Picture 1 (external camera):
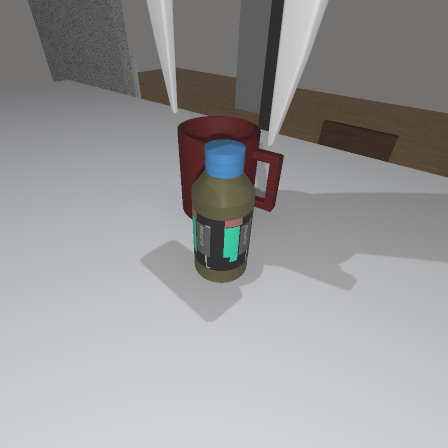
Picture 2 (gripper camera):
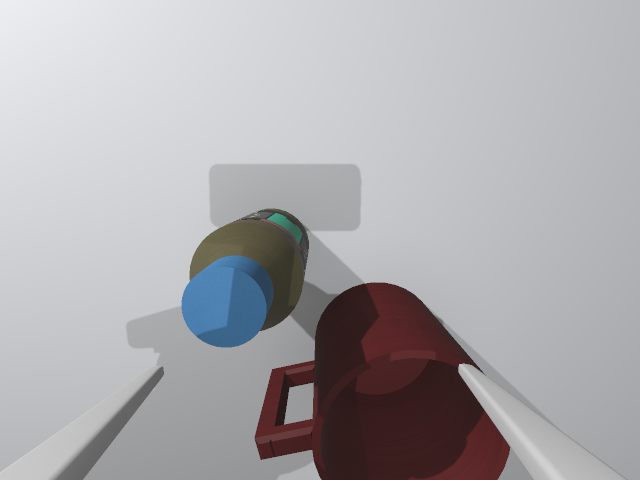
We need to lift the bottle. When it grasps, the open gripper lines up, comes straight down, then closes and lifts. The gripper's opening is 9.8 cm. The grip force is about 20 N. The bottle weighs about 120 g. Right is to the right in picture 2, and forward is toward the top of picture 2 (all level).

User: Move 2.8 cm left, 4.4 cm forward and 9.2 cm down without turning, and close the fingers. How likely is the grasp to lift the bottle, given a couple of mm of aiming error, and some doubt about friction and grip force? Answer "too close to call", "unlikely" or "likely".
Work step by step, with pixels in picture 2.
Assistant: Open fingertips: (182, 213) and (351, 212)
Their height above the table: 2.3 cm
Way in: clear.
The fingers overlap it by 6.0 cm from their tips.
They meet a corner or a slope.
That's too steep for friction to hold.
Answer: unlikely
